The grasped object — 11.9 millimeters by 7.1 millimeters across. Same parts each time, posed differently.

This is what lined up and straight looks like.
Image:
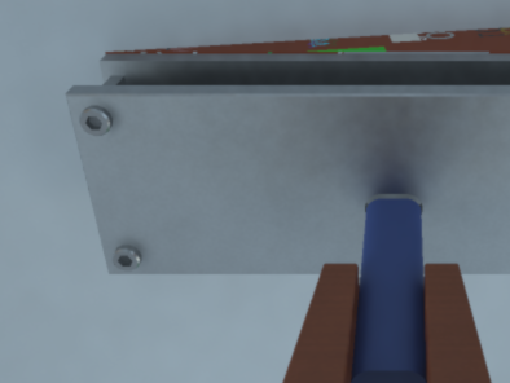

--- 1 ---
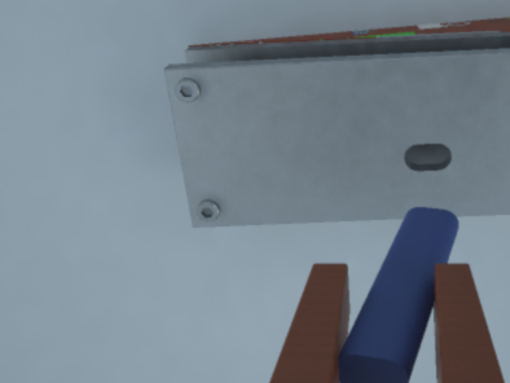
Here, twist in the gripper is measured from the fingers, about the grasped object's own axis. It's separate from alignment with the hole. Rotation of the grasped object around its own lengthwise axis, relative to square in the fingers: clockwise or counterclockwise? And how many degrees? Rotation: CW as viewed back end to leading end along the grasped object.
0 degrees

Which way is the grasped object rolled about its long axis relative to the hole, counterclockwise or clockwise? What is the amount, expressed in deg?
3 degrees clockwise
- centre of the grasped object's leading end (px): (431, 222)
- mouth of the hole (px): (428, 157)
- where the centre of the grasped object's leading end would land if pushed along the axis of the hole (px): (427, 156)

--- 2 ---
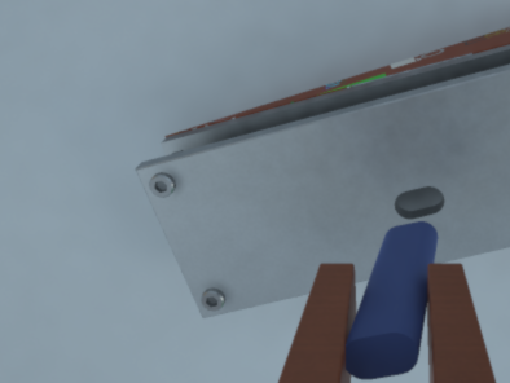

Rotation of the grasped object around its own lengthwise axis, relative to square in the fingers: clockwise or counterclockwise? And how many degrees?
14 degrees counterclockwise

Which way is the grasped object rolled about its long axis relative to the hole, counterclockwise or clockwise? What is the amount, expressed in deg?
1 degree clockwise
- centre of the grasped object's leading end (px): (411, 238)
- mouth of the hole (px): (419, 203)
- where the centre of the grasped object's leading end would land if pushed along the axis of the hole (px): (413, 196)

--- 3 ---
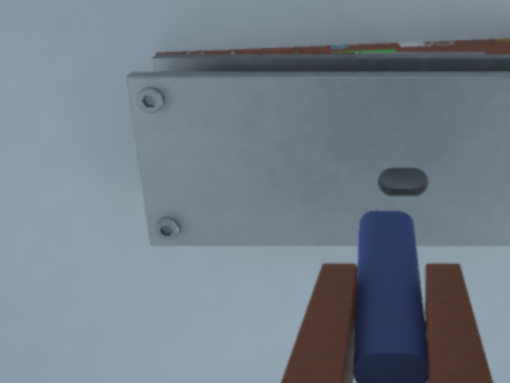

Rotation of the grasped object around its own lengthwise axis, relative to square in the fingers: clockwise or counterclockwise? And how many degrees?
2 degrees clockwise

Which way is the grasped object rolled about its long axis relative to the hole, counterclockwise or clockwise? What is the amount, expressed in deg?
2 degrees clockwise
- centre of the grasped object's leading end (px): (386, 225)
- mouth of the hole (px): (403, 182)
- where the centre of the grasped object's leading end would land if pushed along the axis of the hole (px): (389, 180)
